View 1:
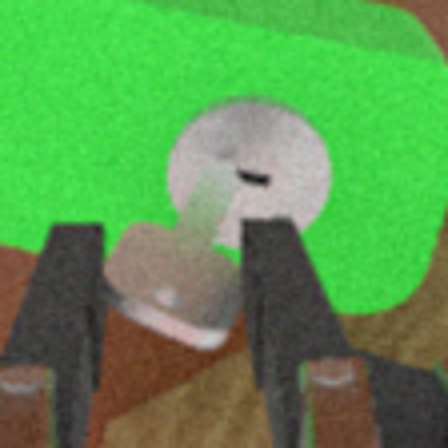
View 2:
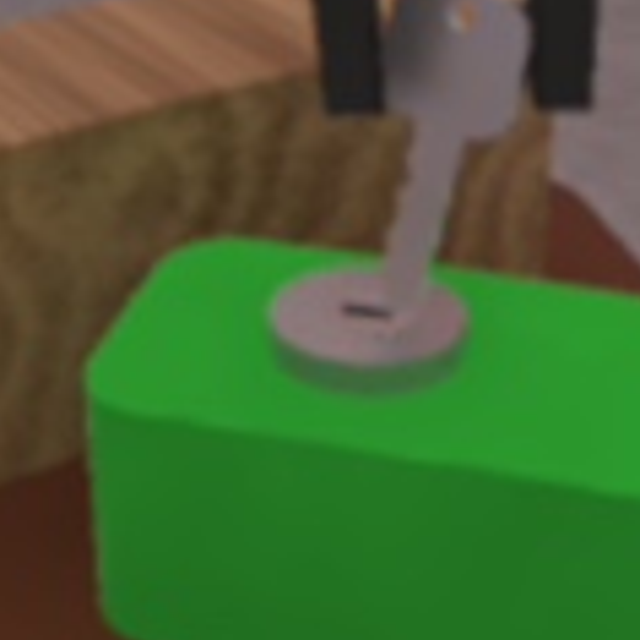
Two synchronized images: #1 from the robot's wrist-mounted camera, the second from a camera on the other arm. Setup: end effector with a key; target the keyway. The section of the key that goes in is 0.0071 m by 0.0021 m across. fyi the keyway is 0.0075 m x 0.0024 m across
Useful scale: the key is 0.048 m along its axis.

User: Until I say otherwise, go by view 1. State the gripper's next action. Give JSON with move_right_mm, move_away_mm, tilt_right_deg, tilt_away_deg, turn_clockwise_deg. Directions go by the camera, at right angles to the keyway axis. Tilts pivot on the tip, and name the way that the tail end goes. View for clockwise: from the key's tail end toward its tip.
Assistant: {"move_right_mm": 3.5, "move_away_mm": 3.4, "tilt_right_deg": 11, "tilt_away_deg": -6, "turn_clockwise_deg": -11}
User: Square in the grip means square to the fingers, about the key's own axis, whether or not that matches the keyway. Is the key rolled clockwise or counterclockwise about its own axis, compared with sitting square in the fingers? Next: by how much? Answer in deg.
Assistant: 23° clockwise
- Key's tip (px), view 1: (228, 164)
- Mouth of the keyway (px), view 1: (249, 177)
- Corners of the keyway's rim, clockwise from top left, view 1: (229, 167), (272, 175), (268, 188), (226, 179)
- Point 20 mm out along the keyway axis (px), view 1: (250, 224)
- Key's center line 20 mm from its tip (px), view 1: (202, 221)
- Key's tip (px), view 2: (392, 311)
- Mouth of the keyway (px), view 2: (367, 312)
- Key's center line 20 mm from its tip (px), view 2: (425, 179)
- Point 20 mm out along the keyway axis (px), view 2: (370, 184)
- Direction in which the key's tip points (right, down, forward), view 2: [-0.17, 0.81, 0.57]
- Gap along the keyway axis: 0.2 cm
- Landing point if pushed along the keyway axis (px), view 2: (392, 324)
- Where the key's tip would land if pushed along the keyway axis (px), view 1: (228, 160)
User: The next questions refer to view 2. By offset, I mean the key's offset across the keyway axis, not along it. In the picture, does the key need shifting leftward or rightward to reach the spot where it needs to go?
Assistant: It needs shifting leftward.
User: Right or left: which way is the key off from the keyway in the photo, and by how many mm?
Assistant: Right, 4 mm
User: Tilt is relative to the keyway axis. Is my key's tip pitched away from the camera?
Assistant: No.
